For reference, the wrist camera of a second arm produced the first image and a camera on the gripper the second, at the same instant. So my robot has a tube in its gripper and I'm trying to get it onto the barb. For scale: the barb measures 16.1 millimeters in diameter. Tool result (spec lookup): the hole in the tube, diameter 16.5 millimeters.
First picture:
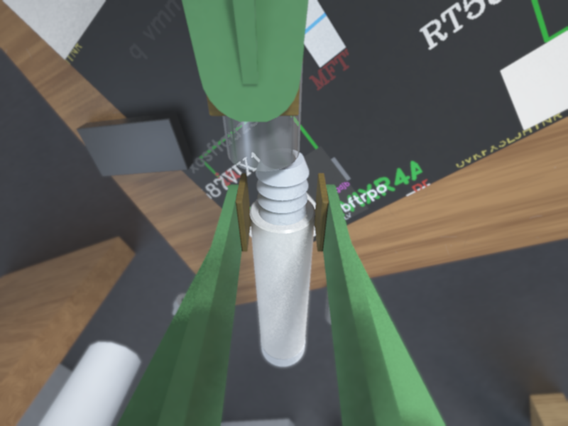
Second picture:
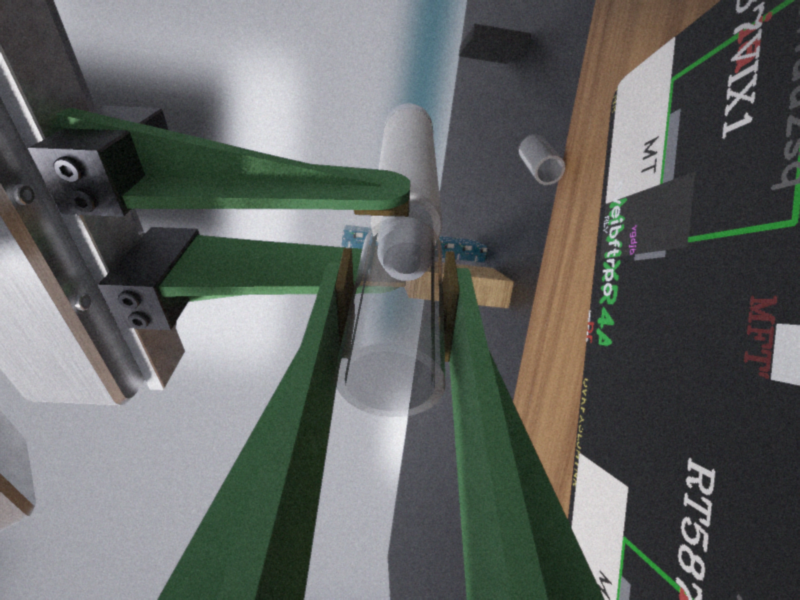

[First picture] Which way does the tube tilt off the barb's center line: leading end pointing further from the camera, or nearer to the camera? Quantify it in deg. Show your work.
Leading end at (263, 152)
10 mm back along its center line: (262, 118)
If it were straight, that would be at (262, 118)
The difference has a component of 0.6 px nearer to the camera
At about 1.52 px/mm, that's 0.6 / 1.52 = 0.4 mm
Its back end leans asin(0.4 / 10) = 2° that way, so its leading end points further from the camera
So: Further, 2°

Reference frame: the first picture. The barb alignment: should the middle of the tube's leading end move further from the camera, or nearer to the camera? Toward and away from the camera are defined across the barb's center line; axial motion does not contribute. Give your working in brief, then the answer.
The first picture: leading end at (263, 152), barb at (282, 158)
The second picture: leading end at (402, 250), barb at (406, 262)
Let g be the gap along the axis, d the offset away from the first picture's camera, and s the offset to the right in the first picture
s ≈ -5.3 mm
In the first picture it looks 1.8 mm out along the axis: 0.87 g + 0.49 d + 0.02 s = 1.8
In the second picture it looks -1.0 mm across the axis (right is positive): 1.0 d + 0.02 s = -1.0
Solving: g = 2.7 mm, d = -0.9 mm
So: Further

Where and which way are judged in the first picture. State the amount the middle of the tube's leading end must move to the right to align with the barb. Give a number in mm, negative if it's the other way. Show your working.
Leading end at (263, 152), barb at (282, 158)
Gap along the axis ≈ 2.6 mm
Pushed straight on, it lands at (264, 160)
Its miss has a component of 18.2 px to the left
Scale that way ≈ 3.43 px/mm
Offset = 18.2 / 3.43 = 5.3 mm
So: 5.3
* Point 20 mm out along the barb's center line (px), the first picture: (282, 88)
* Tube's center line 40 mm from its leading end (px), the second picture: (391, 366)
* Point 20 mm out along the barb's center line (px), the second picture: (405, 310)
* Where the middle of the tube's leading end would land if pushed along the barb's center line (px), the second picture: (402, 245)
